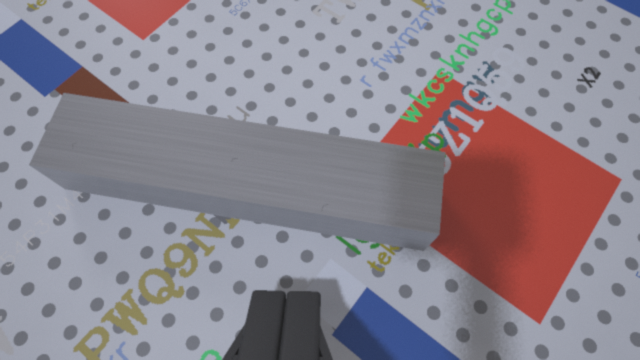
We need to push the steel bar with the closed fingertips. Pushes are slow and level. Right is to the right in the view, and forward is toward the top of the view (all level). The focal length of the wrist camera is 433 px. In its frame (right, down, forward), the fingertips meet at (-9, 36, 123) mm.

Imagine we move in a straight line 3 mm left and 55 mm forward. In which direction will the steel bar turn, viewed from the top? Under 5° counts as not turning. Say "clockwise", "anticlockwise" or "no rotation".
anticlockwise
